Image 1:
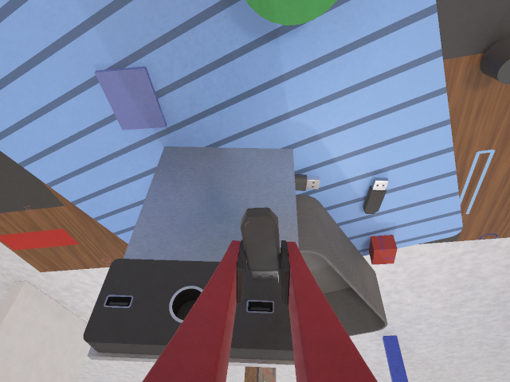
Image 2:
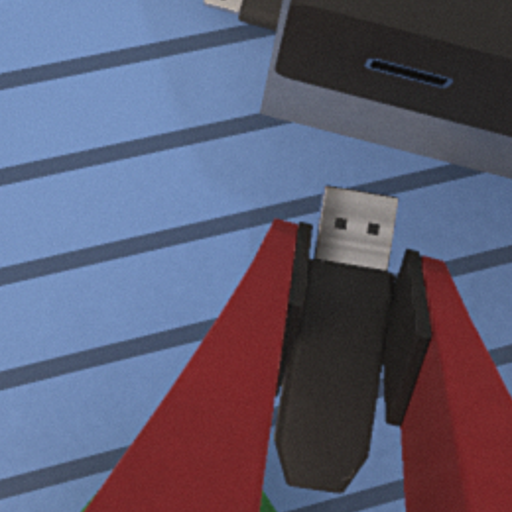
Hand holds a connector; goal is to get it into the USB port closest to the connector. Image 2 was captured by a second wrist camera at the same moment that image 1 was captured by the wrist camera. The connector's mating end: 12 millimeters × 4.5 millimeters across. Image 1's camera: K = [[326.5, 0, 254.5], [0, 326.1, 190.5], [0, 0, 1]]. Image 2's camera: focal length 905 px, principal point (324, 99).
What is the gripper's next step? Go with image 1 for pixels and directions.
Swing the connector's rear end 4.7° right and 3.9° to the near side, pivoting on its leading end. Move the connector 2.6 mm left and 4.7 mm to the near side. Then slide it straight in.
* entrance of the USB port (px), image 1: (260, 306)
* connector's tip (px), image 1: (266, 279)
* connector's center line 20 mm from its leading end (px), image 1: (263, 253)
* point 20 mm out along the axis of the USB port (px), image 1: (260, 288)
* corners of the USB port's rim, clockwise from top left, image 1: (248, 301), (272, 302), (272, 312), (247, 311)
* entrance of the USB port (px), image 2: (408, 72)
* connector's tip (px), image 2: (360, 191)
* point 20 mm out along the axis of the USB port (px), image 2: (381, 191)
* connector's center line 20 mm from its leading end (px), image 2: (341, 315)
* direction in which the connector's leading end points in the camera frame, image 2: [0.16, -0.98, 0.15]
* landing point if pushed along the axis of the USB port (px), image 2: (388, 75)
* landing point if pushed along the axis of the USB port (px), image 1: (265, 298)

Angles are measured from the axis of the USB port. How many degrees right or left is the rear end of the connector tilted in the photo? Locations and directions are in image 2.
4.2° right.

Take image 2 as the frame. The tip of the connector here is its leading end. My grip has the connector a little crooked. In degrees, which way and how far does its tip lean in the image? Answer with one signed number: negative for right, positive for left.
4.2°
